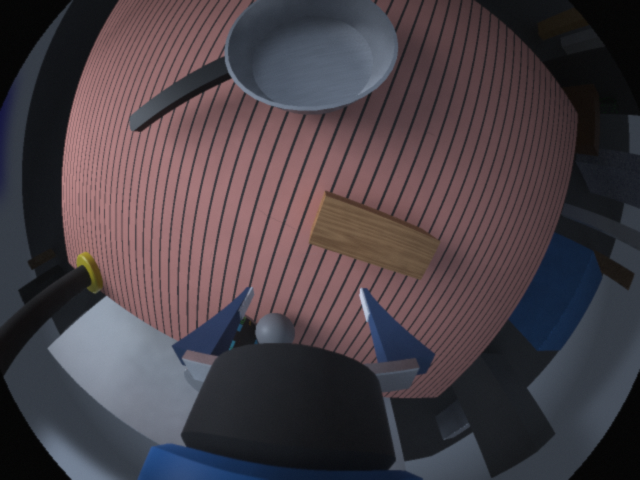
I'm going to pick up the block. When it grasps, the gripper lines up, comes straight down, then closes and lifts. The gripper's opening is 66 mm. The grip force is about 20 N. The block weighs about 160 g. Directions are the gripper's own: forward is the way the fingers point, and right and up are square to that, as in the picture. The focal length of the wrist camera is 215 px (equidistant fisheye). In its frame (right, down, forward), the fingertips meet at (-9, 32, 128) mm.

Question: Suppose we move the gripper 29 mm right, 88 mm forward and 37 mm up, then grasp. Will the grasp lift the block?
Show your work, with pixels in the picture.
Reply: Open fingertips: (306, 205) and (376, 206)
Their height above the table: 30 mm
Way in: clear.
The fingers overlap it by 16 mm from their tips.
They meet a corner or a slope.
That's too steep for friction to hold.
Answer: No.
